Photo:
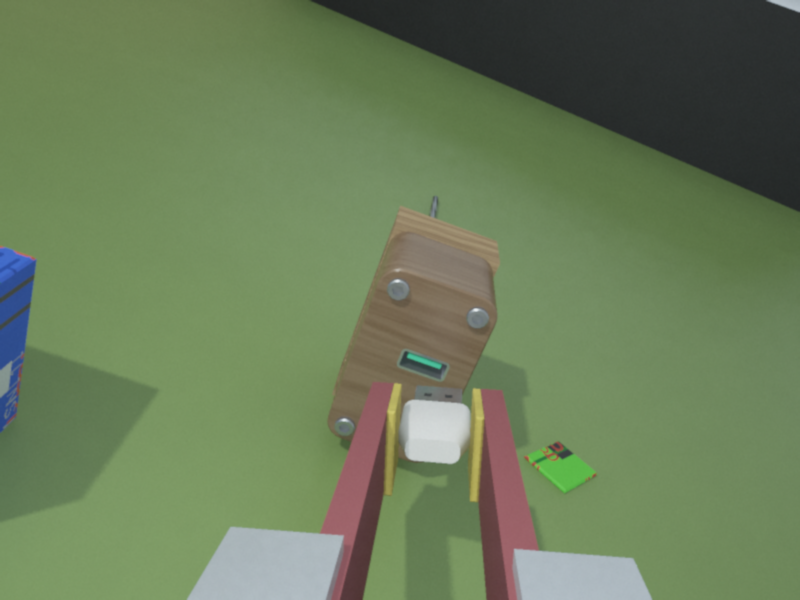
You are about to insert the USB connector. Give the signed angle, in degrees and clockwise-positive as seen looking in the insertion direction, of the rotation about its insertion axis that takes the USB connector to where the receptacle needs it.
+18°
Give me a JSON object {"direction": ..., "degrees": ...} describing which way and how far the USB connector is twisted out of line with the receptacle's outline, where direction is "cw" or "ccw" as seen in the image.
{"direction": "ccw", "degrees": 18}
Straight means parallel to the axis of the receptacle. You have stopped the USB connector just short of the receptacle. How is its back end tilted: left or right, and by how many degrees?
Left, 2°
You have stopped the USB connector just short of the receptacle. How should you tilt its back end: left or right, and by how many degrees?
Right, 2°
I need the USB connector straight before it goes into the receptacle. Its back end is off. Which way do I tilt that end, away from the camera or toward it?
Away from the camera.
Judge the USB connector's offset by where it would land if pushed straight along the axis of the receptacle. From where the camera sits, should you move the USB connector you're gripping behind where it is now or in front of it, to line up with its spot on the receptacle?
In front
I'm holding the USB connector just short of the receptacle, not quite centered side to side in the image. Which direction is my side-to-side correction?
Leftward.
